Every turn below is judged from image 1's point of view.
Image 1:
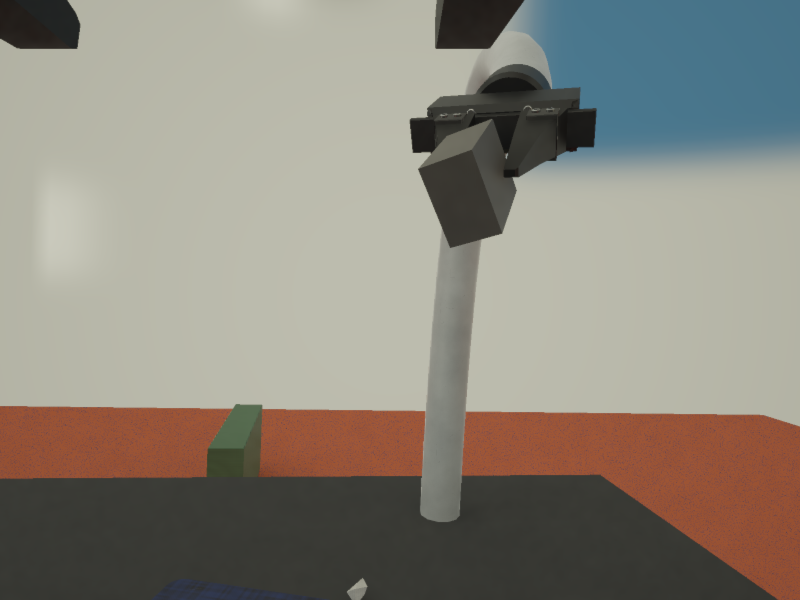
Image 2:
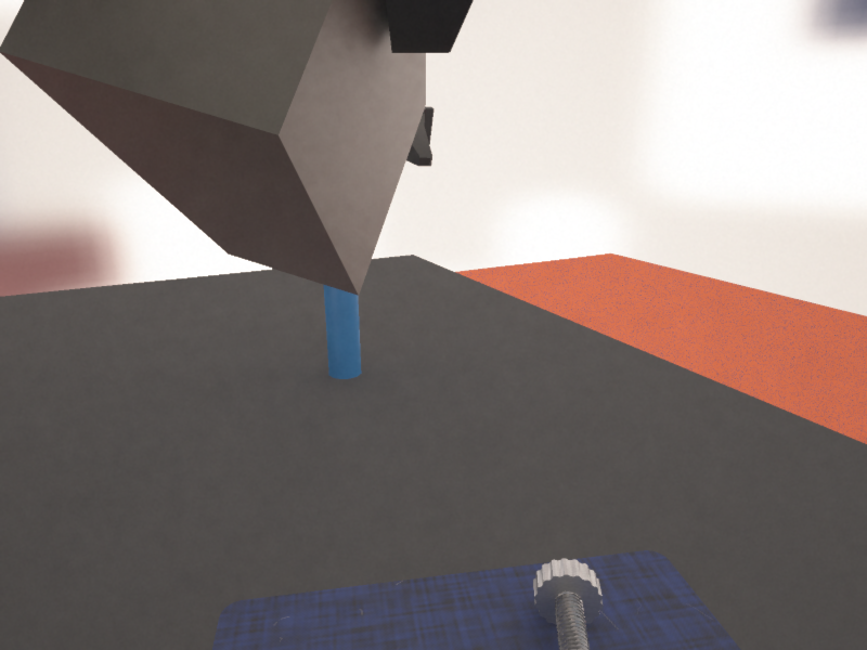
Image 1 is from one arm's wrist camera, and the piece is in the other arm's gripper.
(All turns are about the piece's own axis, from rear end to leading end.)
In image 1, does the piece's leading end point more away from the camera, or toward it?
Toward
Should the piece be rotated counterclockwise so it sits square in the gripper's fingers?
No
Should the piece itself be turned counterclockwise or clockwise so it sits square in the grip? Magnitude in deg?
Clockwise, 18 deg
